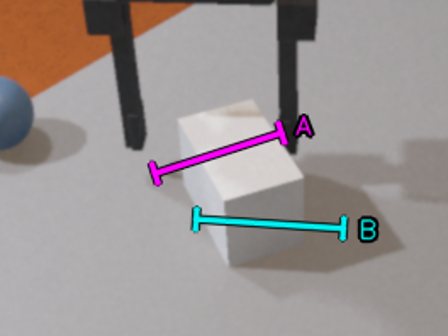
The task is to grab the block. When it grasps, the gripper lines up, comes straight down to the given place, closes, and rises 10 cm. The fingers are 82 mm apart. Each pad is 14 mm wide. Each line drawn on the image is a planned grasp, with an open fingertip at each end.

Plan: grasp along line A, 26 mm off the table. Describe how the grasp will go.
It's held firmly, and lifts cleanly.
